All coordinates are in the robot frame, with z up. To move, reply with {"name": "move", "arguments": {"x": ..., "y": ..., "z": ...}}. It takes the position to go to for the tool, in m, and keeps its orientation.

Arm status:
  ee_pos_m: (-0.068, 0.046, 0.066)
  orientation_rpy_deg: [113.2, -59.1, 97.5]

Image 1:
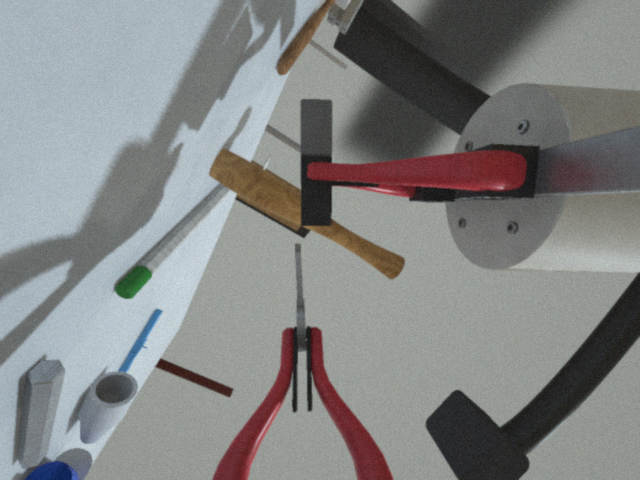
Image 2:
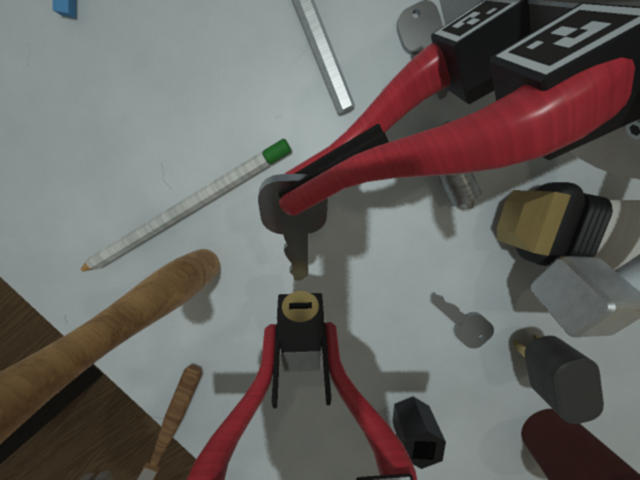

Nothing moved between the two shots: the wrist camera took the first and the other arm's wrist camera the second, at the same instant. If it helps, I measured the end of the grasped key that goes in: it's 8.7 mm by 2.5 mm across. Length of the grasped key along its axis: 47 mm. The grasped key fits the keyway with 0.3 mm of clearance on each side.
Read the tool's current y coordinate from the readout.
0.046

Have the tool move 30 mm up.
{"name": "move", "arguments": {"x": -0.068, "y": 0.046, "z": 0.096}}
